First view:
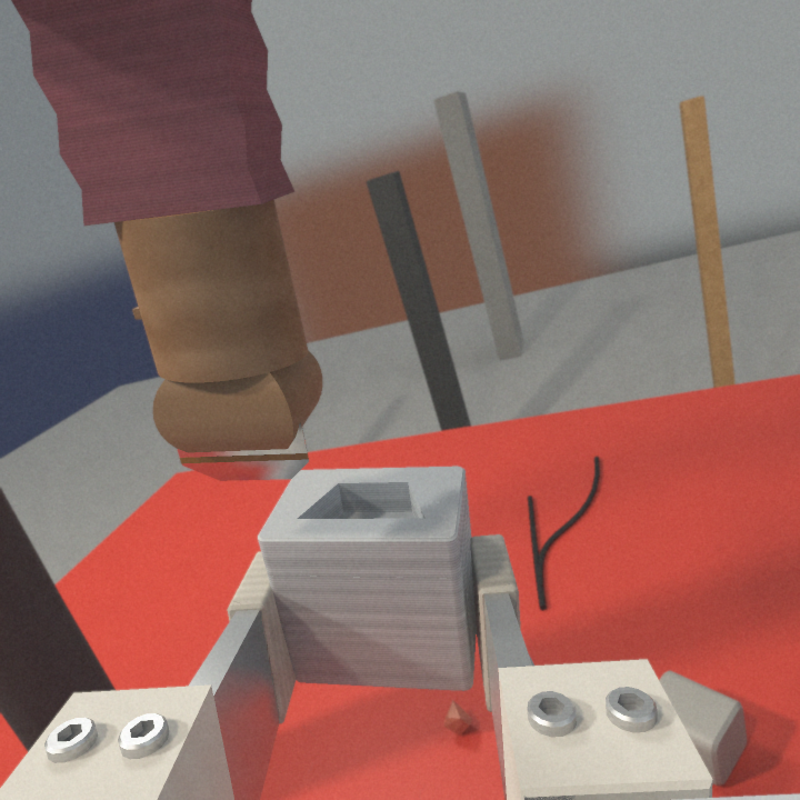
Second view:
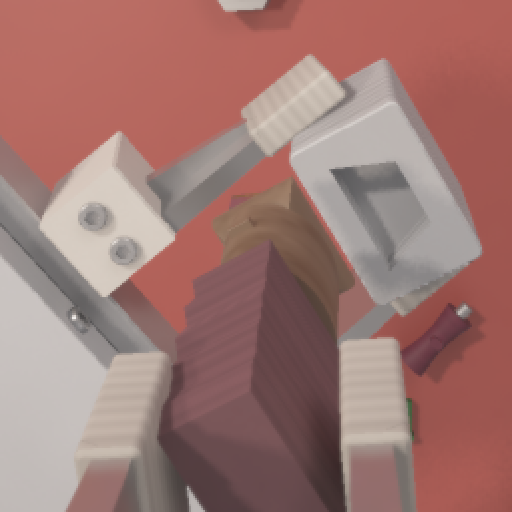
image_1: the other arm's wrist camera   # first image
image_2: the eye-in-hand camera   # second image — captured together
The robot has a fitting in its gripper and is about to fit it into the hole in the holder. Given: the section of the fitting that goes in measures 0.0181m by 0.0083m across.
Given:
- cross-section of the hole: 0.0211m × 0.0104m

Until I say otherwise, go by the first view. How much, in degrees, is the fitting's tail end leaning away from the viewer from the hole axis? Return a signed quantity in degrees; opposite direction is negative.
0.1
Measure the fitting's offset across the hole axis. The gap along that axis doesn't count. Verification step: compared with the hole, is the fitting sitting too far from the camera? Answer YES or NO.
NO
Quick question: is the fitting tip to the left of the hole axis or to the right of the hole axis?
Left
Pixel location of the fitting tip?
[261, 470]
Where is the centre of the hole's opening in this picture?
[366, 499]
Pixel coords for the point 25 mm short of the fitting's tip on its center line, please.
[217, 297]
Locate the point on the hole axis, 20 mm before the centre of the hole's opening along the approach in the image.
[347, 389]
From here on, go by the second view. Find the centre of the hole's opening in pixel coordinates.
[386, 207]
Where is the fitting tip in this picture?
[286, 222]
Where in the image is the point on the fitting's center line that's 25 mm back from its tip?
[279, 292]
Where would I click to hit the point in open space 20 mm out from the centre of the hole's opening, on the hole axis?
[393, 254]
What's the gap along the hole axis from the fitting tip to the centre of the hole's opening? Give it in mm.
13.8 mm
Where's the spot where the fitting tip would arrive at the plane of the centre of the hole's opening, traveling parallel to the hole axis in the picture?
[290, 192]
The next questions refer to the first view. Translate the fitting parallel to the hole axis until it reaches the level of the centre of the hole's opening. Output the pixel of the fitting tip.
[282, 549]
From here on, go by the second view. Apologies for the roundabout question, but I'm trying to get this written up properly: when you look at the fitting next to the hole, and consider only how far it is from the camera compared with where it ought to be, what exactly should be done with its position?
Move it farther from the camera
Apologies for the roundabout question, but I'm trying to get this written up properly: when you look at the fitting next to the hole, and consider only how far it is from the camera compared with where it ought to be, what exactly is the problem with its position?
It's too close to the camera
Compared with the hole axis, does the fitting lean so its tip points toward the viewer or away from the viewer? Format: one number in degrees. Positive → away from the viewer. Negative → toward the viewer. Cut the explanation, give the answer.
0.2
